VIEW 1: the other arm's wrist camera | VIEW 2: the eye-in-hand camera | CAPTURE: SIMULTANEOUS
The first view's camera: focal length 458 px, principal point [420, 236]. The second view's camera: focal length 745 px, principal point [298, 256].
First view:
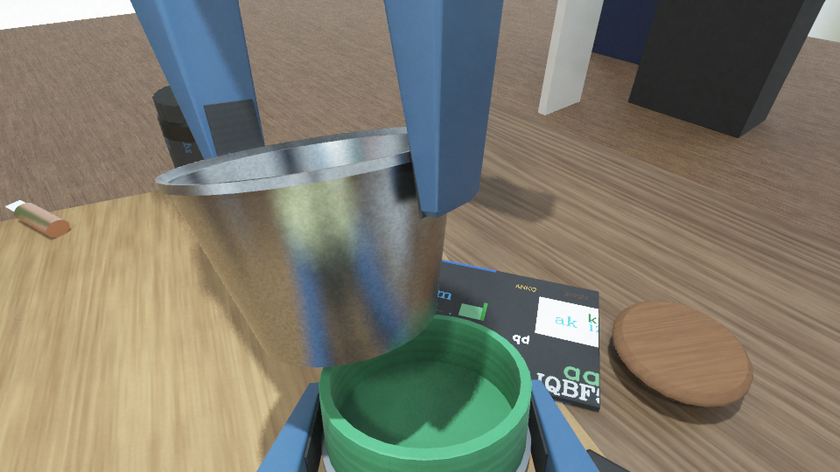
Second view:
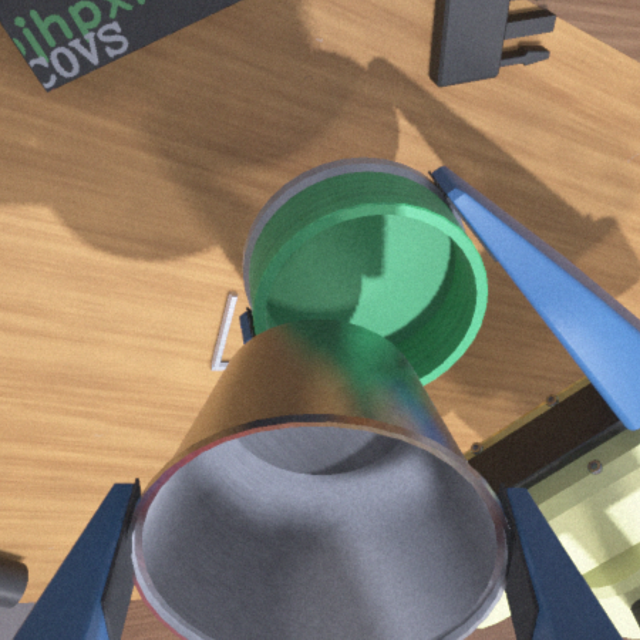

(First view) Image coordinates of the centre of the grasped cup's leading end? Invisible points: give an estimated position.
[350, 315]

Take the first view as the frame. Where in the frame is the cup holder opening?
[424, 371]

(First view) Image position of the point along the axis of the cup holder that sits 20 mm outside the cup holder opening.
[424, 314]

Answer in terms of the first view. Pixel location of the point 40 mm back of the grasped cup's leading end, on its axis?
[321, 176]

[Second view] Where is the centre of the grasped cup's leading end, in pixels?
[318, 402]

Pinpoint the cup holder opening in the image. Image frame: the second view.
[372, 311]

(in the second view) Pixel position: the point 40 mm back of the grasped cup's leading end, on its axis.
[318, 536]

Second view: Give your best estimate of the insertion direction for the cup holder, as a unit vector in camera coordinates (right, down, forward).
[-0.12, -0.48, 0.87]

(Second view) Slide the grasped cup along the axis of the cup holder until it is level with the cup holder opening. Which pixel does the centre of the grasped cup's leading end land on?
[308, 354]

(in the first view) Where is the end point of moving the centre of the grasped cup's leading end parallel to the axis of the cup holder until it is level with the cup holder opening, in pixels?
[355, 370]

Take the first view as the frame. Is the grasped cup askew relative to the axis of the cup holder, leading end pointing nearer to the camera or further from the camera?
nearer

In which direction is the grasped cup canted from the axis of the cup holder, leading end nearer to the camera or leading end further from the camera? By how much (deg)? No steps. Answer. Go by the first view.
nearer, 5 degrees

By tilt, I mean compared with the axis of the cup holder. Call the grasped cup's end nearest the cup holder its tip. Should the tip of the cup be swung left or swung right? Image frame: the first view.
It should be swung left.

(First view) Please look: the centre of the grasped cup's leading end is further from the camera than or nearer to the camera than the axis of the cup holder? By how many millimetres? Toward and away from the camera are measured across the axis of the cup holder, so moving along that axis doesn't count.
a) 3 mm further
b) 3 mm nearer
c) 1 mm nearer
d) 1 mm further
a

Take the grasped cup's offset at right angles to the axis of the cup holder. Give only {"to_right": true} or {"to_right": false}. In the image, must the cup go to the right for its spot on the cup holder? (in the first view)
{"to_right": true}
